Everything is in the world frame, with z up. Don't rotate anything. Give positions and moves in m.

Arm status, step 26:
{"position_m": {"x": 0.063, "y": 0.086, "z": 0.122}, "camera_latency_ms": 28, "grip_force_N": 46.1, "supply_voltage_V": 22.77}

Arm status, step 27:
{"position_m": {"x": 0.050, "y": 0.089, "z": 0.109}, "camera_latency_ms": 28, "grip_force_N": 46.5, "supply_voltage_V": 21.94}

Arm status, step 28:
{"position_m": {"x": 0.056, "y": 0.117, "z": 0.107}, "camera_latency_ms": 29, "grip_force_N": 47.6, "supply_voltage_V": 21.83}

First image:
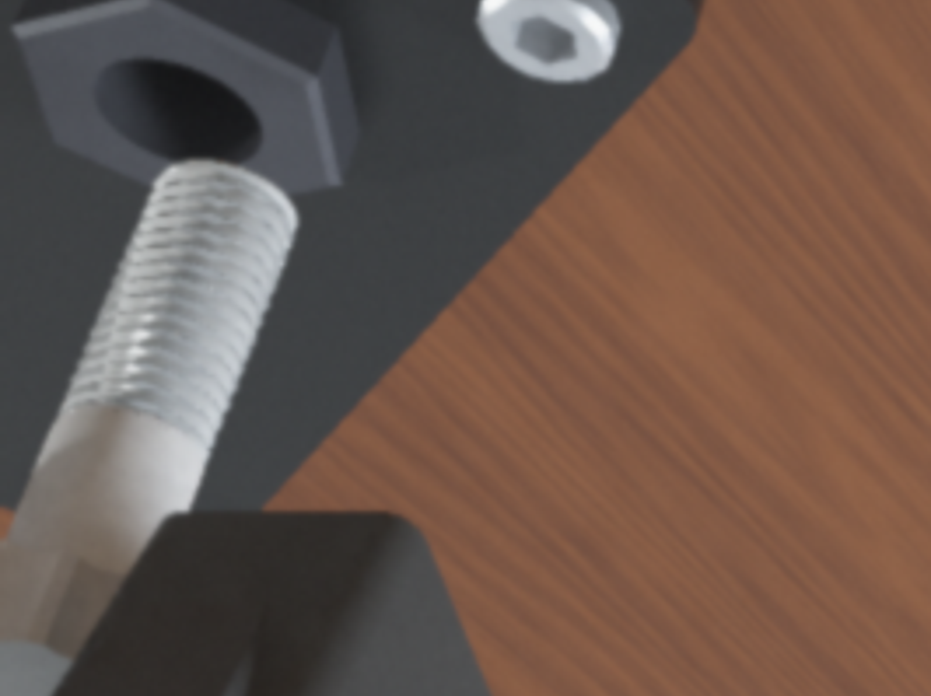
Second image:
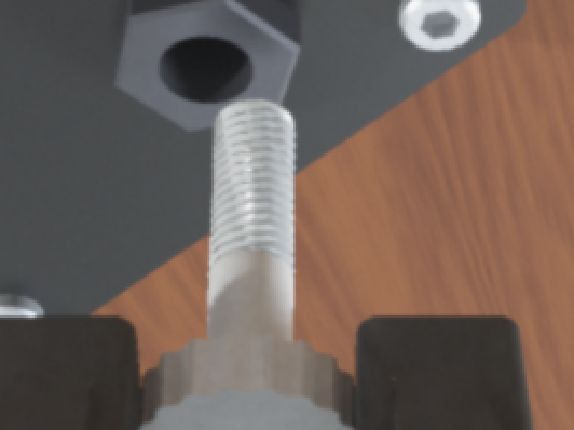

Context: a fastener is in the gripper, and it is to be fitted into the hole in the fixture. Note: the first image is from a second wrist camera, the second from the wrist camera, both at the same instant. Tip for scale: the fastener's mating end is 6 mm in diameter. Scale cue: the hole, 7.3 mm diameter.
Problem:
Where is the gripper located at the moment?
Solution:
{"x": 0.056, "y": 0.117, "z": 0.107}

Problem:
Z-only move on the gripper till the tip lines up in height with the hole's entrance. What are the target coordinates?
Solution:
{"x": 0.056, "y": 0.117, "z": 0.102}

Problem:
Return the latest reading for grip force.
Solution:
47.6 N

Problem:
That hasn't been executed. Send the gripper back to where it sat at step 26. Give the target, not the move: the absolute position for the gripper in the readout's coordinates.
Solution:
{"x": 0.063, "y": 0.086, "z": 0.122}
